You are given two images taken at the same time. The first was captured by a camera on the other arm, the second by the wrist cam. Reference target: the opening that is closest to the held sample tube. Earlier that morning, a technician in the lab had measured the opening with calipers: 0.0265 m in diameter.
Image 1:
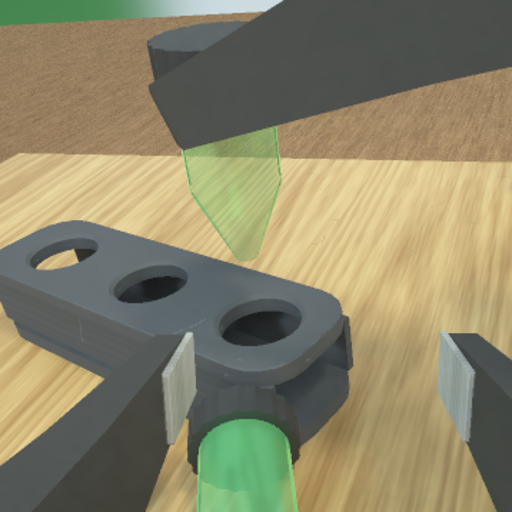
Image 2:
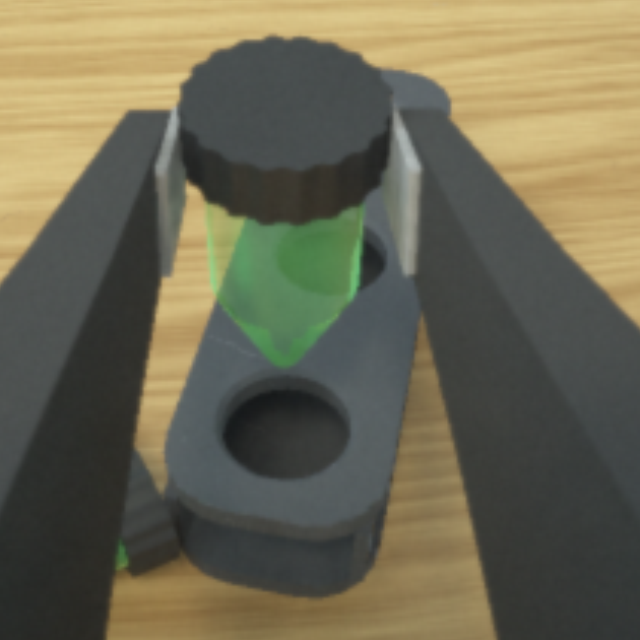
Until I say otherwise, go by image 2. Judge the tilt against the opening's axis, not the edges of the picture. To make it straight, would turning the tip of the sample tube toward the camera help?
Yes
